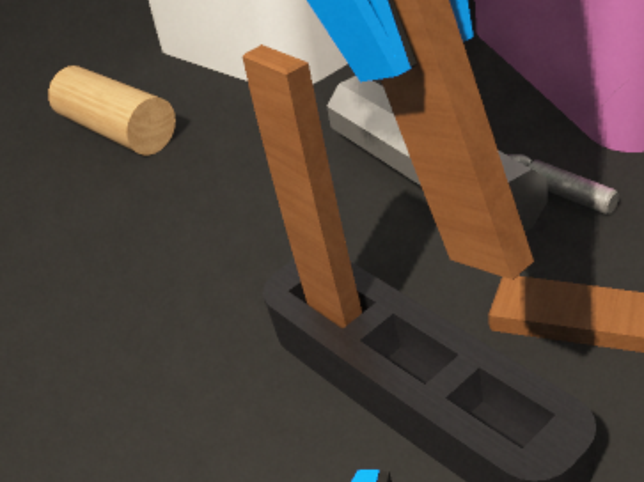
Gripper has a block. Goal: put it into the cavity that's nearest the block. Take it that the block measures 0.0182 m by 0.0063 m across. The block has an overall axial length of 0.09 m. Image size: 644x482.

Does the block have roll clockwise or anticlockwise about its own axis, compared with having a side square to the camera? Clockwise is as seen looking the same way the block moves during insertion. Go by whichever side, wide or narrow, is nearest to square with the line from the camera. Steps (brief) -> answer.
Across its bottom, its midline runs from [484, 270] to [499, 257]
Square to the camera, that would run from [481, 267] to [502, 259]
So it's rolled about 35° anticlockwise
Final answer: anticlockwise

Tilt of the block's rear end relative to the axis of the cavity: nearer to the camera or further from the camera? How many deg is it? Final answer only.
further, 8°

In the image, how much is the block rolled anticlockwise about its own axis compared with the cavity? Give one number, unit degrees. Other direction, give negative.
-1

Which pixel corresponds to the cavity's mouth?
[499, 406]

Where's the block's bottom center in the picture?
[492, 263]

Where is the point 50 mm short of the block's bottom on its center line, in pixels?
[410, 34]

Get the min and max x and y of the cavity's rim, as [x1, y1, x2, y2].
[445, 367, 555, 448]

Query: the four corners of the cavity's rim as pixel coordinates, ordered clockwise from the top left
[445, 398], [479, 367], [555, 414], [522, 448]

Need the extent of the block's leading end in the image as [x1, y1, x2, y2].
[457, 249, 528, 279]

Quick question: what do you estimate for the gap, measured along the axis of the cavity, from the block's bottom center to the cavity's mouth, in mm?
47.2 mm

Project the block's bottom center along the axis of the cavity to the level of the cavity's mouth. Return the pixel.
[503, 408]
